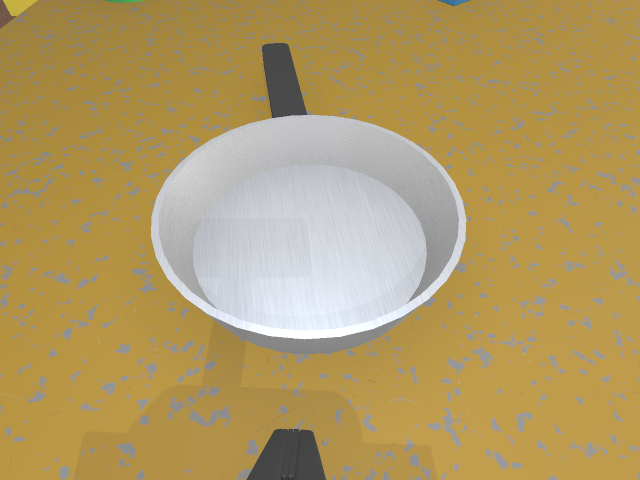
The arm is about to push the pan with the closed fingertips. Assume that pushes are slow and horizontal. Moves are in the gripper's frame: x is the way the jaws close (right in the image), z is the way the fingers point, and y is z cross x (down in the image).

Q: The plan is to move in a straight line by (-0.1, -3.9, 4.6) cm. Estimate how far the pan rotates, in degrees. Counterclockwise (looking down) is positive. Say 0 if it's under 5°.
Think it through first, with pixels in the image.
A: The push goes from (293, 433) to (301, 295).
In the image, it goes mostly up.
The center of mass is at (307, 216).
The push's line passes through the center of mass.
Pushing up, through the center of mass, slides it with almost no turn.
Answer: 0

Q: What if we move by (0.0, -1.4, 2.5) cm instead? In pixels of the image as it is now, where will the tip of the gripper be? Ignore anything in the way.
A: (299, 366)
